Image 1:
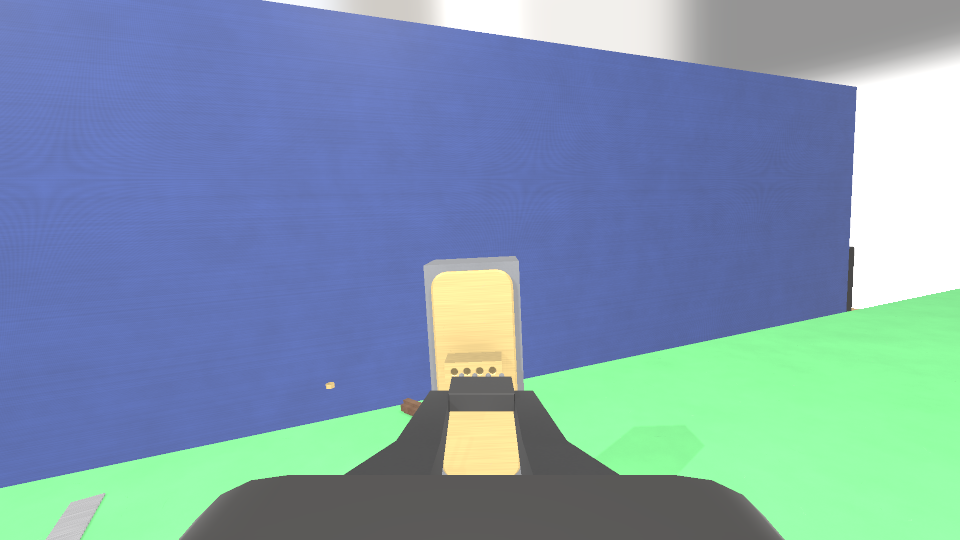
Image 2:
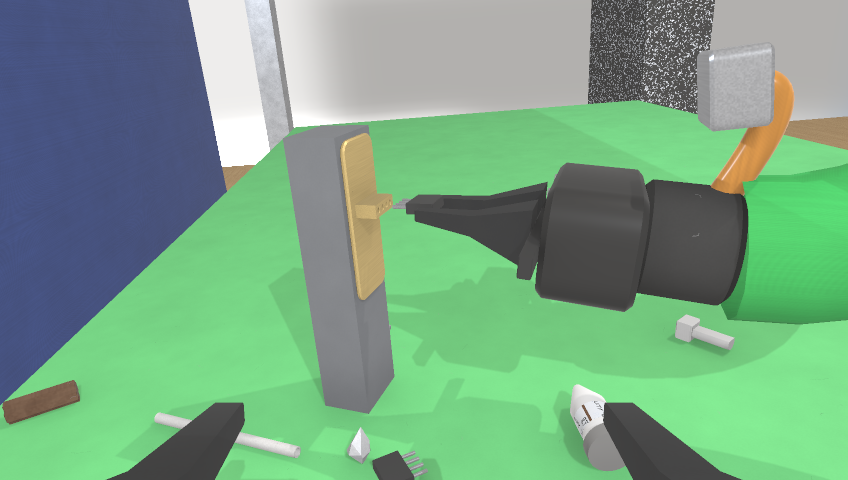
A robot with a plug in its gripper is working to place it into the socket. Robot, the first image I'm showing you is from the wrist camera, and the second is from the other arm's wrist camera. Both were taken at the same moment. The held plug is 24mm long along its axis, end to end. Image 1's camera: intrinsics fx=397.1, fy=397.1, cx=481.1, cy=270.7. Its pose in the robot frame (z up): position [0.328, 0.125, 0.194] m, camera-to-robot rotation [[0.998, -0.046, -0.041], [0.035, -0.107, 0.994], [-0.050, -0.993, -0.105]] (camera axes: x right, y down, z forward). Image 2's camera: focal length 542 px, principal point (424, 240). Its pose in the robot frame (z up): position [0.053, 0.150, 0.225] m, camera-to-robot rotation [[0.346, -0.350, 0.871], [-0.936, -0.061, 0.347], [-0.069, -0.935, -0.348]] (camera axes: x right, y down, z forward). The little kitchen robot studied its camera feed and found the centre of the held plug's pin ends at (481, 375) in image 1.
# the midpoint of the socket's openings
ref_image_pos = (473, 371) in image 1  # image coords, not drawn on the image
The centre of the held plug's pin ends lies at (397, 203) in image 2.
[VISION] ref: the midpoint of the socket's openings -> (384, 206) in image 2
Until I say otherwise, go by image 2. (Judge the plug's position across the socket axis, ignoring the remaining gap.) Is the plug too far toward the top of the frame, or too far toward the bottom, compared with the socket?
Too far toward the top

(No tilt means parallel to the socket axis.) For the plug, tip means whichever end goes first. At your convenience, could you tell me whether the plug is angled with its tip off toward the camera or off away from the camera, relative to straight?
Toward

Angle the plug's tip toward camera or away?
away

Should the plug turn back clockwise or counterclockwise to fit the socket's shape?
counterclockwise

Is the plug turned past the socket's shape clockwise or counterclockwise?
clockwise

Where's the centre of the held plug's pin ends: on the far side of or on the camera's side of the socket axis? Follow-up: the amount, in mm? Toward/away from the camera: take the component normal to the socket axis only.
3.2 mm to the far side

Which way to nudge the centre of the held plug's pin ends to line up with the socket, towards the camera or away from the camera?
towards
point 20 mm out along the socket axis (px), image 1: (470, 392)
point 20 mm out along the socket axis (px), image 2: (417, 207)
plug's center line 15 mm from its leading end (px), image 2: (423, 204)
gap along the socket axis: 6.7 mm
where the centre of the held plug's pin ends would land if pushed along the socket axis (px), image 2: (387, 203)
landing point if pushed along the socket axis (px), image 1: (482, 369)

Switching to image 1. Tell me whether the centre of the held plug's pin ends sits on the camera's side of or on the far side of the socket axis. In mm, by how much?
1.3 mm to the camera's side

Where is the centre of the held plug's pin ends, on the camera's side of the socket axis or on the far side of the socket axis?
camera's side

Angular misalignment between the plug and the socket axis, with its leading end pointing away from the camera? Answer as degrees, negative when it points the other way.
0
